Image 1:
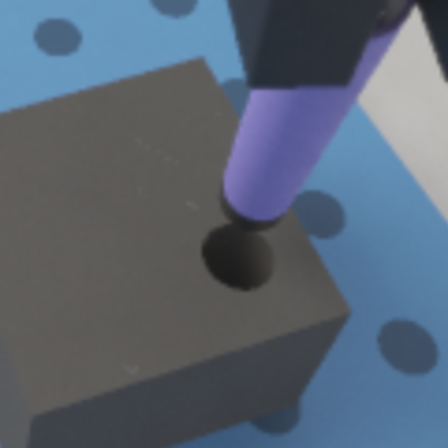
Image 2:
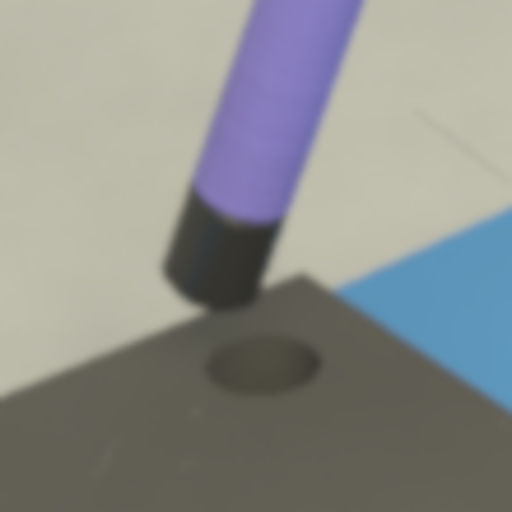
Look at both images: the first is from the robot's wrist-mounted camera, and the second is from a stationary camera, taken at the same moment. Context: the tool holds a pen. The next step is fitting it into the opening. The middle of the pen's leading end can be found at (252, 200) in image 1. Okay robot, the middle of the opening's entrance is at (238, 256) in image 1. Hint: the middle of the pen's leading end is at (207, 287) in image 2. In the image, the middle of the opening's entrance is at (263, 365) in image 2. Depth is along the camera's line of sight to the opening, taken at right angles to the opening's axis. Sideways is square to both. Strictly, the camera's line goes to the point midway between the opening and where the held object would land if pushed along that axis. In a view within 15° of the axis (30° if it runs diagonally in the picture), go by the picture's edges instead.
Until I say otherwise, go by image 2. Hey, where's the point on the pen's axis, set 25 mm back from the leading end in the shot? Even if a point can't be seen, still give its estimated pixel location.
(280, 79)
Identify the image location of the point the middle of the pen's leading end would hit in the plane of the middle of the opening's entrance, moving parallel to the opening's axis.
(213, 369)
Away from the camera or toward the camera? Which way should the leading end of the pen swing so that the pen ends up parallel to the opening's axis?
toward
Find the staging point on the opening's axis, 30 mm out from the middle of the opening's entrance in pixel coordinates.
(245, 98)
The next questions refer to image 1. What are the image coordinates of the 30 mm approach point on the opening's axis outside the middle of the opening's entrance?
(278, 158)
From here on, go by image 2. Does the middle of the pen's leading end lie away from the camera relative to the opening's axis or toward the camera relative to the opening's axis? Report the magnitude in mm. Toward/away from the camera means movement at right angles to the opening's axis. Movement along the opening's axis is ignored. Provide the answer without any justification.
0 mm
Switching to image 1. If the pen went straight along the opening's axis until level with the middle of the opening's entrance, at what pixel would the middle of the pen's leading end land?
(240, 228)
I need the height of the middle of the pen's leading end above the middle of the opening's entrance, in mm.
9 mm
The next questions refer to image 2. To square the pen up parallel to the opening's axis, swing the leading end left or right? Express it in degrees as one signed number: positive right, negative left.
20
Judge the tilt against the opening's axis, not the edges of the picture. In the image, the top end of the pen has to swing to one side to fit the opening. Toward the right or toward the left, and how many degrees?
Toward the left, 20°
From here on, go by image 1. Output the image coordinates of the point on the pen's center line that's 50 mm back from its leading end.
(288, 122)
